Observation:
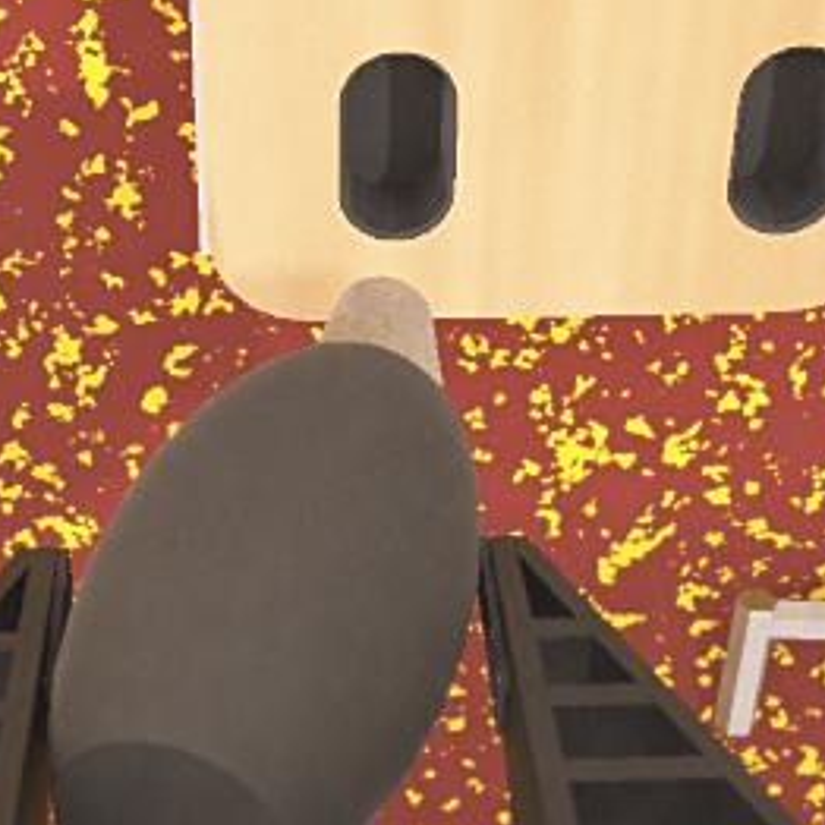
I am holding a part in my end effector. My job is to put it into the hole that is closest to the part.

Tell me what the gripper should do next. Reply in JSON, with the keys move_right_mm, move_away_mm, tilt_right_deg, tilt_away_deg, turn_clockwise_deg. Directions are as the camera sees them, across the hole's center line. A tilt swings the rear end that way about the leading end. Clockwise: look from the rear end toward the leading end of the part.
{"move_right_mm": 2.3, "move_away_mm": -2.2, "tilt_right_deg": 19, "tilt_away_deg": 1, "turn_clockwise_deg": 9}
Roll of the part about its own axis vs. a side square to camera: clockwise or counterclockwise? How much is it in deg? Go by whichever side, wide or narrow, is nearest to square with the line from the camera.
Counterclockwise, 27.8°
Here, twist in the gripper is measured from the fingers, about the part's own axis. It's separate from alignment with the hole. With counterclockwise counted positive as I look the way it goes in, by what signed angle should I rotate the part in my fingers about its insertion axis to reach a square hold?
-8.7°
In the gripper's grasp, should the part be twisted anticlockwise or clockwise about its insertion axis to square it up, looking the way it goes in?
Clockwise
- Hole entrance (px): x=397, y=149
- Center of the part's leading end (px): x=394, y=359
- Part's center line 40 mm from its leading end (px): x=234, y=702
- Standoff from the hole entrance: 29.9 mm
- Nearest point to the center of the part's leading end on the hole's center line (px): x=420, y=333
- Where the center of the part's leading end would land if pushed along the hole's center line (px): x=375, y=172
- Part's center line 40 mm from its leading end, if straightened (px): x=431, y=713
